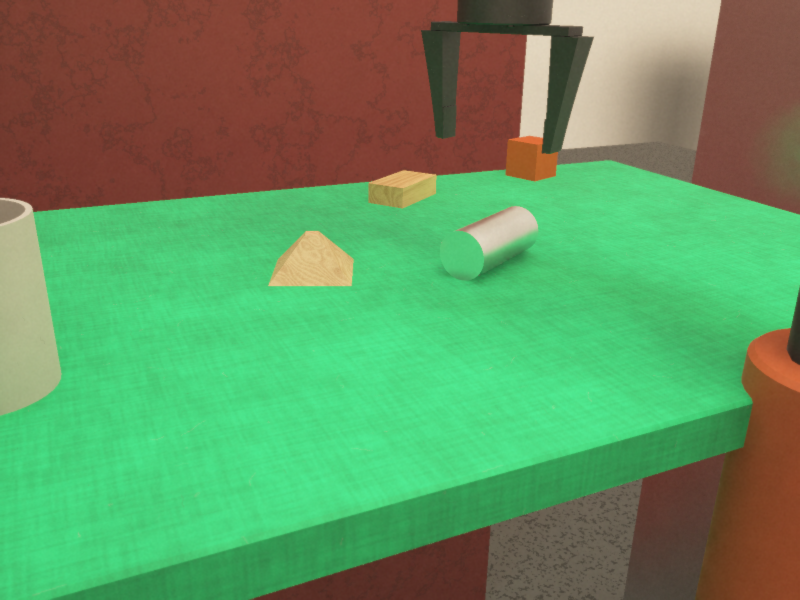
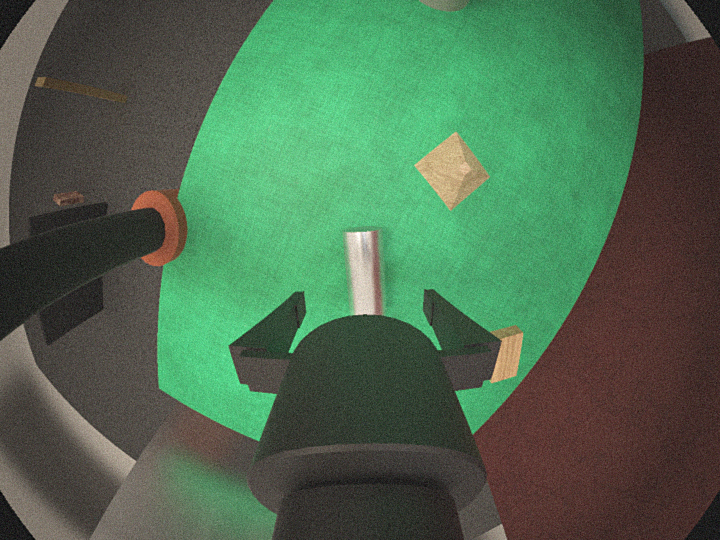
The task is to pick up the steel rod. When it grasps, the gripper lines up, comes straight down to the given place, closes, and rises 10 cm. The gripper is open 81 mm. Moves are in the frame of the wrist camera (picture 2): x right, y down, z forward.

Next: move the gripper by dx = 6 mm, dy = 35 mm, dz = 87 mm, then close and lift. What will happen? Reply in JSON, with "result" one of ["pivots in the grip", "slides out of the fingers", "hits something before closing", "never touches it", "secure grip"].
{"result": "never touches it"}
